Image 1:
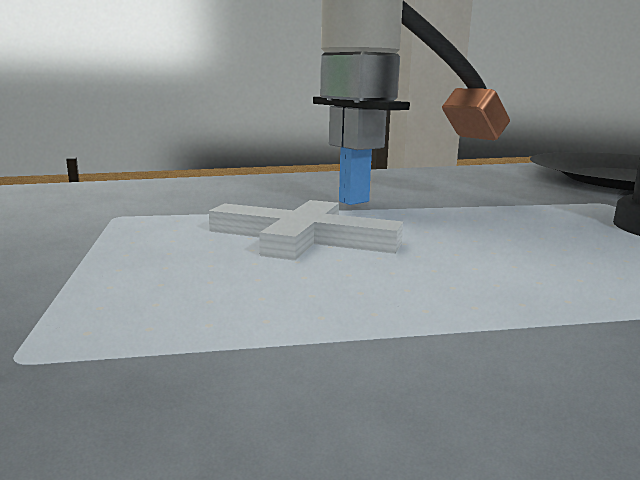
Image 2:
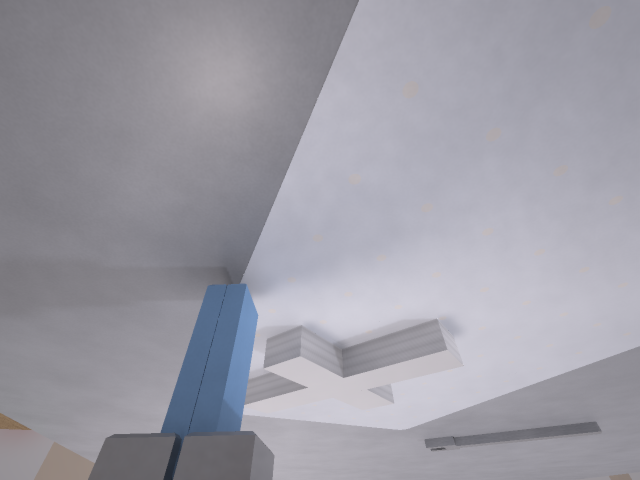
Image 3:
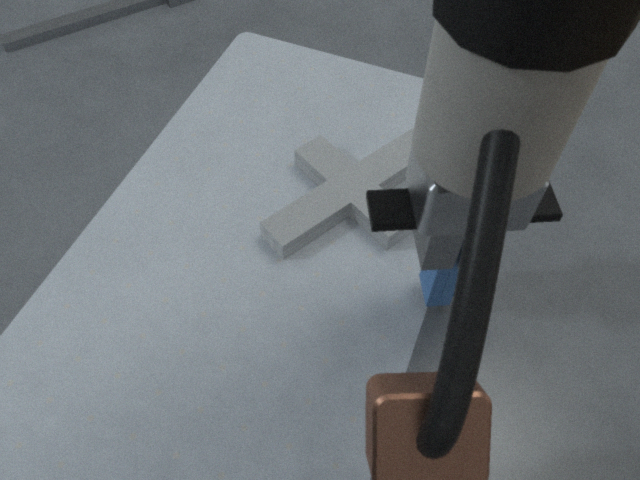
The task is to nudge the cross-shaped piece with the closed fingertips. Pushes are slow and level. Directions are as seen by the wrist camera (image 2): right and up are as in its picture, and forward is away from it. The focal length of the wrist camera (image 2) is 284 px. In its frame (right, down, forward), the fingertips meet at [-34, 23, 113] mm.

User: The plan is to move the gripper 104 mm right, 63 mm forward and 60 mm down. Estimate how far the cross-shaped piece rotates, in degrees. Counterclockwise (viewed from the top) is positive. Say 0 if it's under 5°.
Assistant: -52

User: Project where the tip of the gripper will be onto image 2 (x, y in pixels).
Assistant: [433, 375]

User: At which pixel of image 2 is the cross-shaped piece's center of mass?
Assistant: [337, 374]

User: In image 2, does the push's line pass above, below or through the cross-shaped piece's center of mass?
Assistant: Above it
